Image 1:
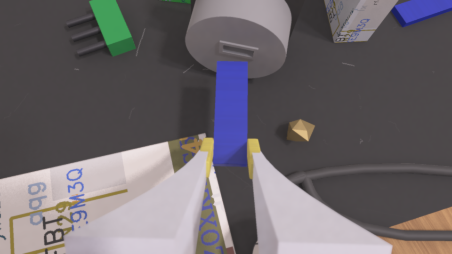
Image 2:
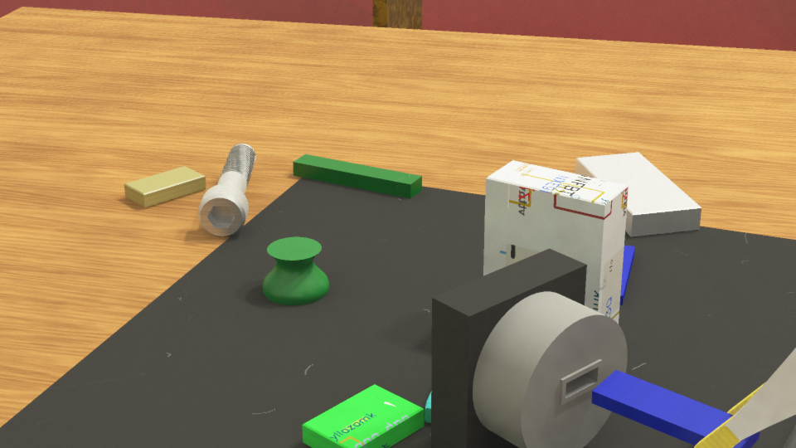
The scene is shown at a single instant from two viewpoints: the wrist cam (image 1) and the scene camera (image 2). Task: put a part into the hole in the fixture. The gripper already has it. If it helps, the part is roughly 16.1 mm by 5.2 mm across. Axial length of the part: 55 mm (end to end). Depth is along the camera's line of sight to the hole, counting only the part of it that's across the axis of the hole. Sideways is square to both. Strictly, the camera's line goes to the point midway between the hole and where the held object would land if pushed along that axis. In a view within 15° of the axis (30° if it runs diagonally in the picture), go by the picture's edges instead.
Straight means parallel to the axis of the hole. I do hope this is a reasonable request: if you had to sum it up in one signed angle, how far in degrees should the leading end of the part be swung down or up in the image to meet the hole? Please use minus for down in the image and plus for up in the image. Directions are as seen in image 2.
+5°
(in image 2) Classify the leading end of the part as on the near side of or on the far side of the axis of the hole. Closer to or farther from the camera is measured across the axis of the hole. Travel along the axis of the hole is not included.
Near side
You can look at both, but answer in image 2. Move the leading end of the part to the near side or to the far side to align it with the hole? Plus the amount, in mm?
Far side, 4 mm
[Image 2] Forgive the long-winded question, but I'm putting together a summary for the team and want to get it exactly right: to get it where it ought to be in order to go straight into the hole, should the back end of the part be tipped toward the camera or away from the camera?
Toward
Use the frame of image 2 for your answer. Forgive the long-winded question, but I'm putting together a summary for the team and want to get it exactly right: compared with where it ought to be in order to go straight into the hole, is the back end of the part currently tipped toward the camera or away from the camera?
Away
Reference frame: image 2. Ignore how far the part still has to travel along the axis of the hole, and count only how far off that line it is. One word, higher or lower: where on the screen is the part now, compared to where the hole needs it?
higher
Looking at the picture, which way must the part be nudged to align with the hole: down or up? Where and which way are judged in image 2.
Down
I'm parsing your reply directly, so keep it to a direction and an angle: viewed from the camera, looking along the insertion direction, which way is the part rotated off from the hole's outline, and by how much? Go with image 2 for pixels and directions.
counterclockwise 4°
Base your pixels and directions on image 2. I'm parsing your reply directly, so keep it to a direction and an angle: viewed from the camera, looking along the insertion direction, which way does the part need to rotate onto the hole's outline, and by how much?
clockwise 4°
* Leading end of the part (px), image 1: (232, 63)
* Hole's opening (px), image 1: (238, 51)
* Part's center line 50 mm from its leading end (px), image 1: (230, 155)
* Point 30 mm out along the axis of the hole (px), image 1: (227, 99)
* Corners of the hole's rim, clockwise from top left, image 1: (223, 44), (254, 51), (252, 57), (222, 51)
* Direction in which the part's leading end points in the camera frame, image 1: [0.03, -0.95, 0.32]
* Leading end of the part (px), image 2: (603, 386)
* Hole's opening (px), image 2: (581, 382)
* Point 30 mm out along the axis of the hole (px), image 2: (648, 416)
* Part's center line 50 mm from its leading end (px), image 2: (735, 438)
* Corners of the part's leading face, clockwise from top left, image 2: (591, 390), (615, 369), (615, 381), (591, 403)
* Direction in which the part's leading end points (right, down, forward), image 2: [-0.77, -0.27, 0.57]
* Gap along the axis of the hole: 11 mm
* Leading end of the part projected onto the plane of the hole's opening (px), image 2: (579, 374)
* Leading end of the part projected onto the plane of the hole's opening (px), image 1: (236, 46)
